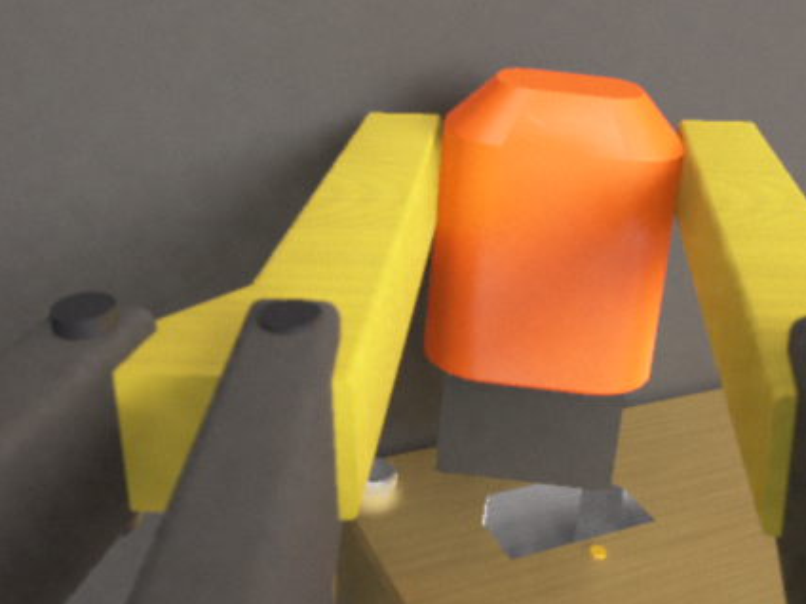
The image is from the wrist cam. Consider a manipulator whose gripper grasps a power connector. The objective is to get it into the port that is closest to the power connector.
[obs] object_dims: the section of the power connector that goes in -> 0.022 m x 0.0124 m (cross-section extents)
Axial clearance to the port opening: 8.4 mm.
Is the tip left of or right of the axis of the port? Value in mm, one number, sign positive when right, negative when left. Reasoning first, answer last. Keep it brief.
Tip at (523, 454), port at (560, 510)
Gap along the axis ≈ 8.4 mm
Pushed straight in, it lands at (516, 509)
Its miss has a component of 43.7 px left
Scale that way ≈ 7.53 px/mm
Offset = 43.7 / 7.53 = 5.8 mm
Answer: -5.8
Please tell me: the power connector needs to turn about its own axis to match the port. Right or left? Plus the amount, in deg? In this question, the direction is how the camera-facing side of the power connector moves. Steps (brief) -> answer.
Across its tip, its midline runs from (440, 445) to (607, 464)
Matched to the port, that would run from (447, 471) to (593, 439)
So it's rolled about 31° left
Answer: Right, 31 degrees
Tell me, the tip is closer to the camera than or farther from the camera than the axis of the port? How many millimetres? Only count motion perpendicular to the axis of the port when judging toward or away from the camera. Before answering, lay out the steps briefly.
Tip at (523, 454), port at (560, 510)
Gap along the axis ≈ 8.4 mm
Pushed straight in, it lands at (516, 509)
Its miss has a component of 6.1 px closer to the camera
Scale that way ≈ 4.61 px/mm
Offset = 6.1 / 4.61 = 1.3 mm
Answer: Closer, 1.3 mm
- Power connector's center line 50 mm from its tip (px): (570, 84)
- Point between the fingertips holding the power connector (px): (557, 162)
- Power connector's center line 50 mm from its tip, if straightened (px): (570, 84)
